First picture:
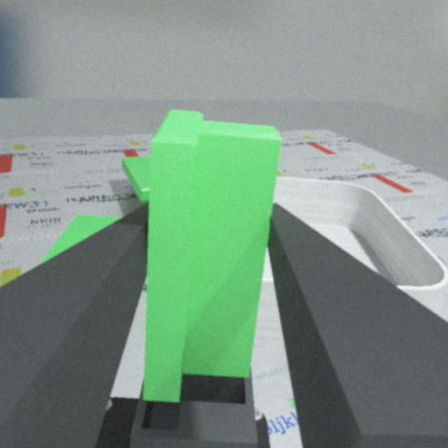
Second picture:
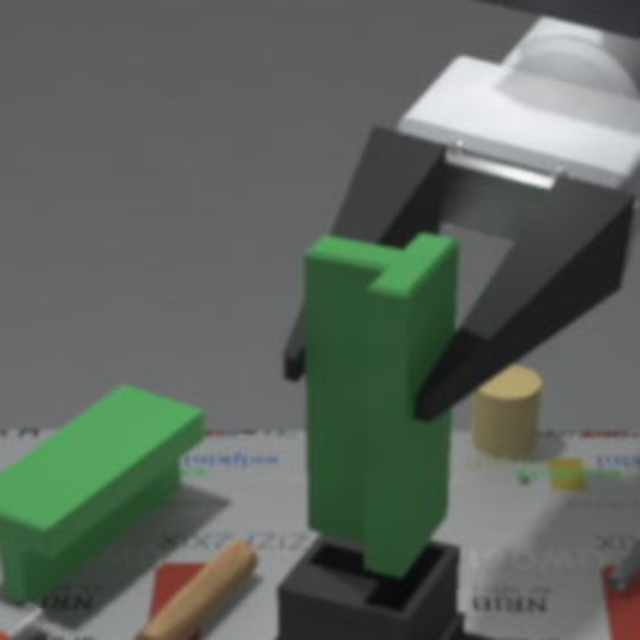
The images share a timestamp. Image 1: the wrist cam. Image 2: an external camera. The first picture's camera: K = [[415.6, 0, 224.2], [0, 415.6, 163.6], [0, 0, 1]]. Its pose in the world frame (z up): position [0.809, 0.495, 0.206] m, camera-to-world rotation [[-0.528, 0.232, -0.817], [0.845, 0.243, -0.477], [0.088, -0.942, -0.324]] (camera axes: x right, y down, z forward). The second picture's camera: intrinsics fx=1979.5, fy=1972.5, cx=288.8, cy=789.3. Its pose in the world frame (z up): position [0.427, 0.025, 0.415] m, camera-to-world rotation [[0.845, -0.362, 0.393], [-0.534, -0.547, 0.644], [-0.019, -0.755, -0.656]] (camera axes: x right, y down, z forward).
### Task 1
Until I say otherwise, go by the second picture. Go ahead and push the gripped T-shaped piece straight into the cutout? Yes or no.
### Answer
Yes. It's lined up and straight, so slide it straight in.
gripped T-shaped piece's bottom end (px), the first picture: (199, 363)
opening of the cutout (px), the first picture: (197, 387)
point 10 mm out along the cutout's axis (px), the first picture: (199, 366)
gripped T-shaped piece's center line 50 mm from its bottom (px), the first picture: (210, 244)
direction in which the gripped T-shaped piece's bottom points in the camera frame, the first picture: [-0.09, 0.94, 0.32]
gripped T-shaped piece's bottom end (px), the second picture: (370, 535)
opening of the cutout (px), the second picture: (369, 566)
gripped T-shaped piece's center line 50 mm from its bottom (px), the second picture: (371, 386)
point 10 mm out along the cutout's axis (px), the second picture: (370, 538)
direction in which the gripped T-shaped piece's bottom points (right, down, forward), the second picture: [0.02, 0.75, 0.66]
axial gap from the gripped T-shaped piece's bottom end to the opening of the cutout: 11 mm
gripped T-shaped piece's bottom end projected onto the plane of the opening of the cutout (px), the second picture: (369, 566)
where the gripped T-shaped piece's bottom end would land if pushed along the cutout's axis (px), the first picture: (197, 387)
